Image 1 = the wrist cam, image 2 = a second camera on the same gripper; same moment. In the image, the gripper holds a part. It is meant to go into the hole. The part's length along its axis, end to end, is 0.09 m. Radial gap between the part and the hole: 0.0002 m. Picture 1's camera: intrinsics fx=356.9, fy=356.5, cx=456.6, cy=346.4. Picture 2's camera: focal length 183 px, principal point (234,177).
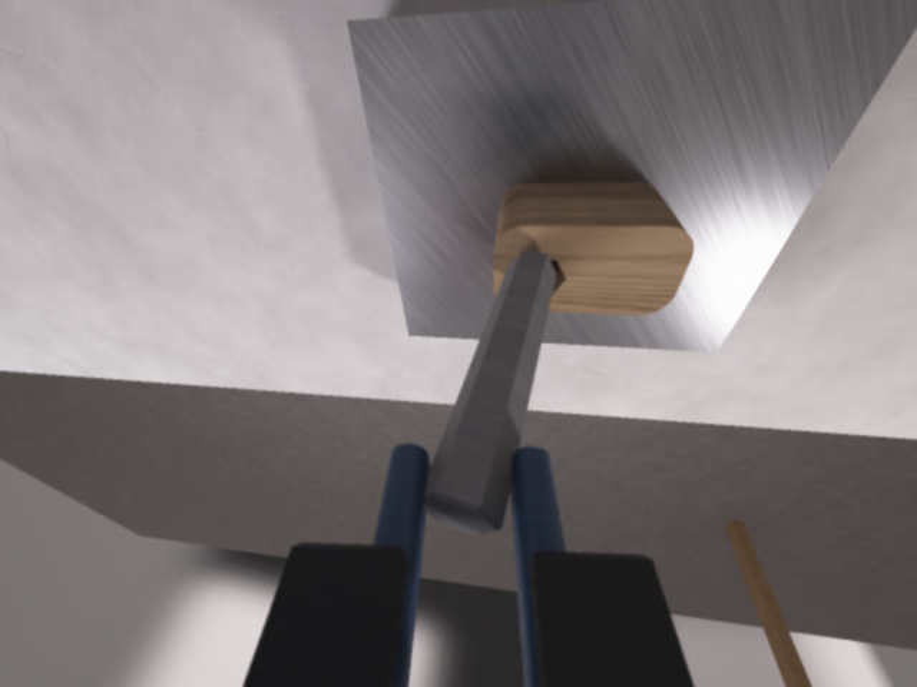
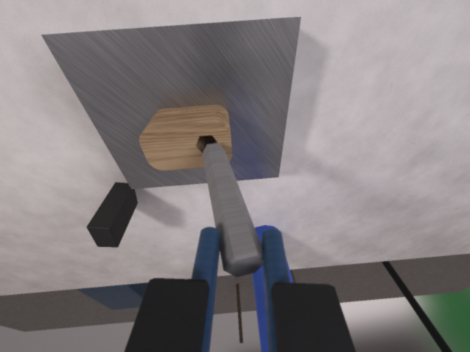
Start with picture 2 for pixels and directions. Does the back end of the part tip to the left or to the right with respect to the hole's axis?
right
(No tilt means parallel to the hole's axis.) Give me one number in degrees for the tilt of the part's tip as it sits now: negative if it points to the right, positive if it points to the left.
+9°
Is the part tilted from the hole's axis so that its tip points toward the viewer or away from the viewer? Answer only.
away
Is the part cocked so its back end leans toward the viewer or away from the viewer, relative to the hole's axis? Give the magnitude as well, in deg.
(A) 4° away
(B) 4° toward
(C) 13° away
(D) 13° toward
B
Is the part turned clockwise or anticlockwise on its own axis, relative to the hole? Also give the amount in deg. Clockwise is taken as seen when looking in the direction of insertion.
2° clockwise
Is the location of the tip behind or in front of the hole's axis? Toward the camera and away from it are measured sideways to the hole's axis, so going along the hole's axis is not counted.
behind
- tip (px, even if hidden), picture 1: (532,269)
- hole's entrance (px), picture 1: (541,278)
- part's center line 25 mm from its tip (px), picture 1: (519,312)
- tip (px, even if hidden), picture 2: (213,152)
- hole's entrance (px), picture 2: (207,144)
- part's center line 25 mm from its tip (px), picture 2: (218,170)
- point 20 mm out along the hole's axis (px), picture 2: (205,160)
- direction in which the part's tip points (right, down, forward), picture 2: [-0.23, -0.60, 0.77]
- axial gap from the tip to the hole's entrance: 2 mm
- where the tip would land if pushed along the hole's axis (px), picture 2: (213,150)
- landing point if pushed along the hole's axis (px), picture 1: (531,266)
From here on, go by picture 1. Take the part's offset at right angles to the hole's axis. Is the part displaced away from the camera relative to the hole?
No
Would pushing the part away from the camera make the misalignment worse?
No
